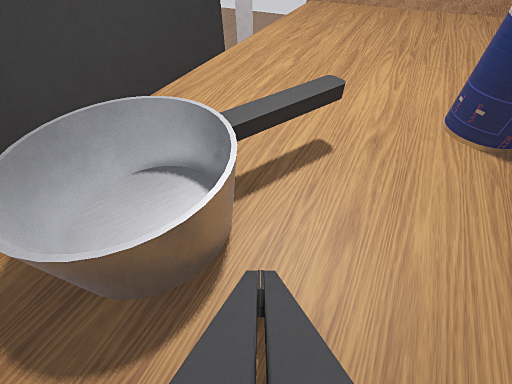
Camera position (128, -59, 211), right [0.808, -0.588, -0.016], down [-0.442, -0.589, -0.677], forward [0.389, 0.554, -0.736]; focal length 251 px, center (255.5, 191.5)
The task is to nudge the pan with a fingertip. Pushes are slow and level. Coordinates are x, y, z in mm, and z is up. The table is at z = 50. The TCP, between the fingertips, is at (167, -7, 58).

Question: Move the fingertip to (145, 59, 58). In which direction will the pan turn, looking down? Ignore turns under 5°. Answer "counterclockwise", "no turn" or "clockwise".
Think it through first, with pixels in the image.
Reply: The push goes from (260, 281) to (183, 228).
In the image, it goes mostly left.
The center of mass is at (152, 193). Projected to the push's height, it's at (159, 208).
The push's line passes through the center of mass.
Pushing left, through the center of mass, slides it with almost no turn.
Answer: no turn
